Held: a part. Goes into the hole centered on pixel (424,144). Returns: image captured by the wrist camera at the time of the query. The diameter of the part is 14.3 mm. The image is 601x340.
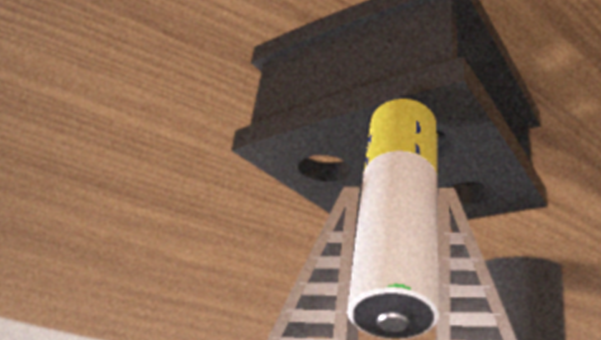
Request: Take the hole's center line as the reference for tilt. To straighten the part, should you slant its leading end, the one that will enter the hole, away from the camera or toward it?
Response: toward
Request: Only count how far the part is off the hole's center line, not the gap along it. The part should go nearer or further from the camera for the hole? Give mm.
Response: Further, 17.7 mm.
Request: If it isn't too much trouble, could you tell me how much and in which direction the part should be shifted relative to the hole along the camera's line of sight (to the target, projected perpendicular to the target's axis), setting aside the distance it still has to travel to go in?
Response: 17.7 mm away from the camera
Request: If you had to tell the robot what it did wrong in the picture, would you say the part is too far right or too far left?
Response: I'd say it's too far left.
